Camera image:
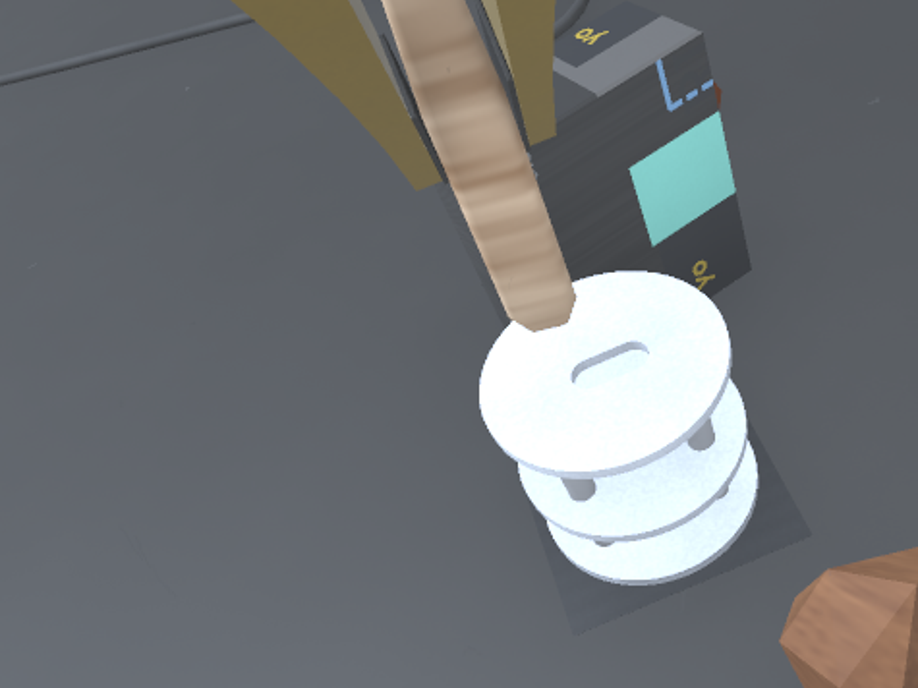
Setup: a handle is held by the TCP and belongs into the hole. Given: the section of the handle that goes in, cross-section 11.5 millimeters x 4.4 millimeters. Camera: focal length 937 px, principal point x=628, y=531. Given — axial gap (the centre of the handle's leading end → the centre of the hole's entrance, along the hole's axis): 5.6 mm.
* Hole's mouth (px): x=609, y=364
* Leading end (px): x=548, y=323
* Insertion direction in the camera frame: [0.24, 0.51, 0.82]
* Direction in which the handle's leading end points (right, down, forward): [0.21, 0.55, 0.81]
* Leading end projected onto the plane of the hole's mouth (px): x=559, y=346
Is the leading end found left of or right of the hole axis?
Left
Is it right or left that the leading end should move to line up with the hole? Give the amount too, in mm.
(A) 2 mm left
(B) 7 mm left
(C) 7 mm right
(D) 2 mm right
C
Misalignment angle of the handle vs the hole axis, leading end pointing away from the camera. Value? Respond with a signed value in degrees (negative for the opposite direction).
-1.5
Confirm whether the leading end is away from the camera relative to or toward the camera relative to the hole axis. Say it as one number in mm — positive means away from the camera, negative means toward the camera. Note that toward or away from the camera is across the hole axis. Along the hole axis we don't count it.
+8
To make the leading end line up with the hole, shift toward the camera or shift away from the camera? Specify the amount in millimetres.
8 mm toward
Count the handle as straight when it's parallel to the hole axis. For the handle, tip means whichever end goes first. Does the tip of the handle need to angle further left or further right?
Further right
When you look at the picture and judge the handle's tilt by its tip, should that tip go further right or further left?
The tip should go further right.
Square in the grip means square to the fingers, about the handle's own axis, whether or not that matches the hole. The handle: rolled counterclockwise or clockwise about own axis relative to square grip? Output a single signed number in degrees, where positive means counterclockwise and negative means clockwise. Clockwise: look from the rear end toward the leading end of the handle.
-12.2
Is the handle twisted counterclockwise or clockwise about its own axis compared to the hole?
Clockwise
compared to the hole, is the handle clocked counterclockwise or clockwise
clockwise
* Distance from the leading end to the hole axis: 11 mm
